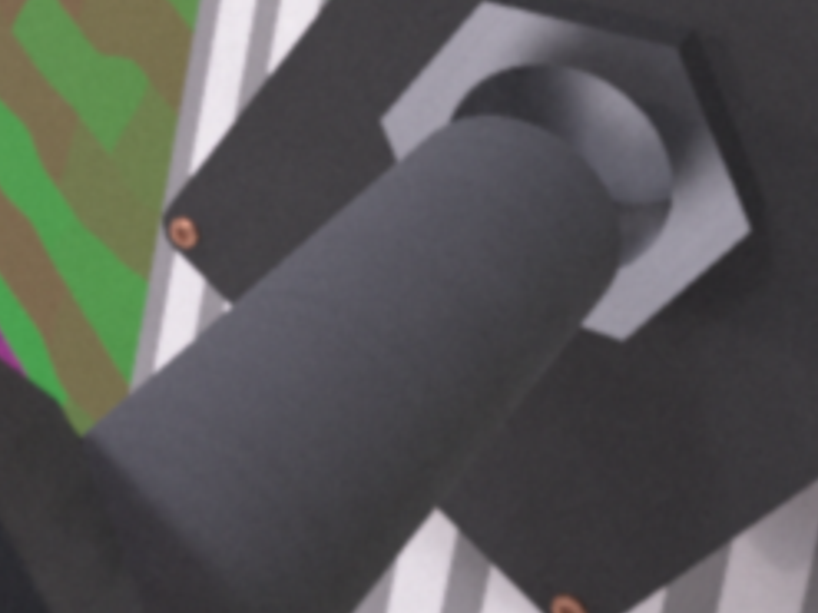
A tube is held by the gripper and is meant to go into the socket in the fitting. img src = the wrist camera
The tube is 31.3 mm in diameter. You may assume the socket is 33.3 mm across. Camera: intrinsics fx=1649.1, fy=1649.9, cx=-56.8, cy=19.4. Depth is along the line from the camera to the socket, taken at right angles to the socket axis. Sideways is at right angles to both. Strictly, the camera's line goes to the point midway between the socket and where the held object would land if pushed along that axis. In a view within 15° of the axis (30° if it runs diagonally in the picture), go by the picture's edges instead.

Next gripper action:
It's lined up and straight, so push it straight in.
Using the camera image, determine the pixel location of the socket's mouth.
(553, 171)
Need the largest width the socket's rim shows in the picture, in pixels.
241
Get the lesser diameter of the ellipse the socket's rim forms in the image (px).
198
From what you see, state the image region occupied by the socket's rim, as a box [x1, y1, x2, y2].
[444, 64, 673, 276]
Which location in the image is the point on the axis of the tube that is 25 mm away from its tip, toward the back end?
(430, 300)
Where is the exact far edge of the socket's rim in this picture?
(487, 240)
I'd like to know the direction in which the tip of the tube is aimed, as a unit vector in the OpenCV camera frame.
[0.63, -0.31, 0.72]
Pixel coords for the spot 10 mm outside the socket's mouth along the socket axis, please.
(527, 198)
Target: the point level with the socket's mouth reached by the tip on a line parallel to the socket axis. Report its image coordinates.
(553, 173)
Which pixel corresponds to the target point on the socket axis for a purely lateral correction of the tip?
(506, 220)
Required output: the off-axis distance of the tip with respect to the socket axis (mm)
0.3
